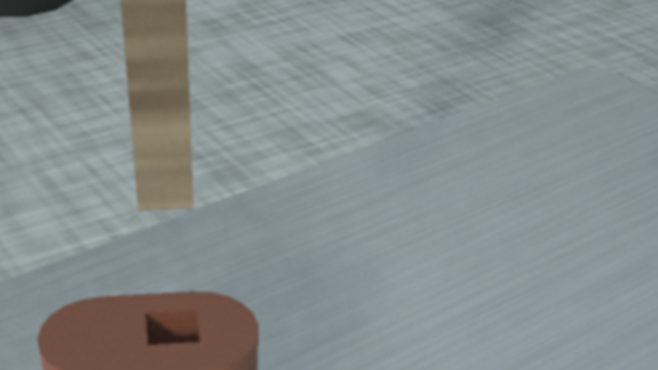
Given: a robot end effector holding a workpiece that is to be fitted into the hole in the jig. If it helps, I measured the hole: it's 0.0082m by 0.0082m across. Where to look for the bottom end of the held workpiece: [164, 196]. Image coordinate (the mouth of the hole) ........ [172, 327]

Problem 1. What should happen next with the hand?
It's lined up and straight, so slide it straight in.
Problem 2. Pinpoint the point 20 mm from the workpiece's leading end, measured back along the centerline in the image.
[155, 52]
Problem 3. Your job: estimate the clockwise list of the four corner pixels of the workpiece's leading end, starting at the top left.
[139, 185], [187, 182], [190, 208], [141, 210]
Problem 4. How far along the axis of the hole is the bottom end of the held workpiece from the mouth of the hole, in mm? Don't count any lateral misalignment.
23.0 mm
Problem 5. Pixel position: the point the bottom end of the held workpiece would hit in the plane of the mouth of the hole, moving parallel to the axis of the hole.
[172, 327]
